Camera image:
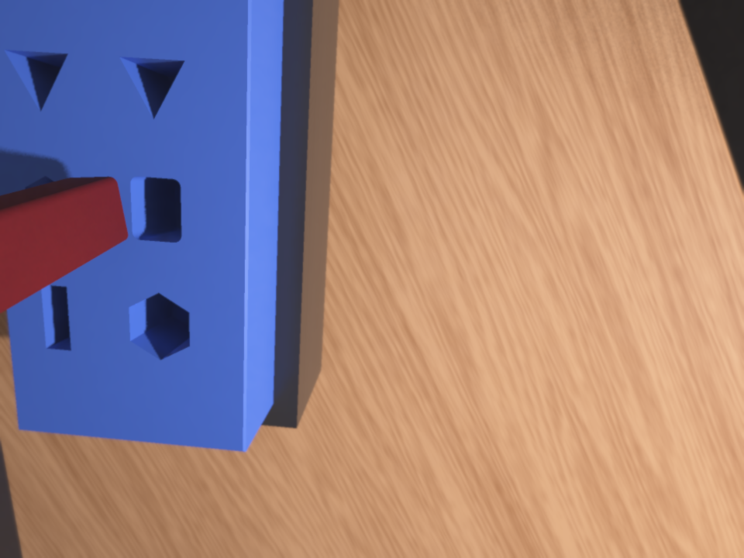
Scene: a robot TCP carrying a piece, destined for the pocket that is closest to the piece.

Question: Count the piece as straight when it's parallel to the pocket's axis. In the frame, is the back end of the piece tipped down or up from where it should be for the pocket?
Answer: down
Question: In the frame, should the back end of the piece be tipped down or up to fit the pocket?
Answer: up
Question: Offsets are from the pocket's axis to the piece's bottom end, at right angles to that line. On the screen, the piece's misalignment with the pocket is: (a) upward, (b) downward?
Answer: (a) upward
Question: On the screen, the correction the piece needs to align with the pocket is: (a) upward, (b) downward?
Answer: (b) downward
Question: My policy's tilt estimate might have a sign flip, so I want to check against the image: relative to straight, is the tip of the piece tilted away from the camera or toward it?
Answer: The tip is tilted away from the camera.
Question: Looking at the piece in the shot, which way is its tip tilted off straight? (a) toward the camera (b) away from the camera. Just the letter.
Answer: b
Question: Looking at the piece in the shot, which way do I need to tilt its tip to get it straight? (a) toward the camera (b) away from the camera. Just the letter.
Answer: a
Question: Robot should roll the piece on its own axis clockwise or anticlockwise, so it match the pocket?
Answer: clockwise
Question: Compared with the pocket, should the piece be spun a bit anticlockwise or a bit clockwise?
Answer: clockwise
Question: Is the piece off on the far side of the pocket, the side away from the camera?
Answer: Yes
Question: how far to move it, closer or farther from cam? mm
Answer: closer, 10.7 mm
